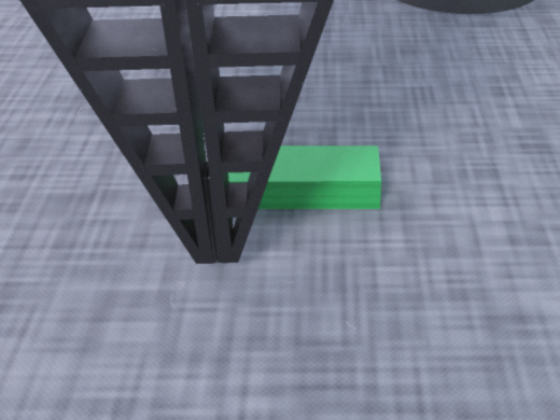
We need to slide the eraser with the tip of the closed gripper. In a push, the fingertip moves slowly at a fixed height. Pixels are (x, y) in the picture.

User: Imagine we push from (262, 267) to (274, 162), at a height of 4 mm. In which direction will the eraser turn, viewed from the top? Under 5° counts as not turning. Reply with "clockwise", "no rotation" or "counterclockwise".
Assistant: clockwise
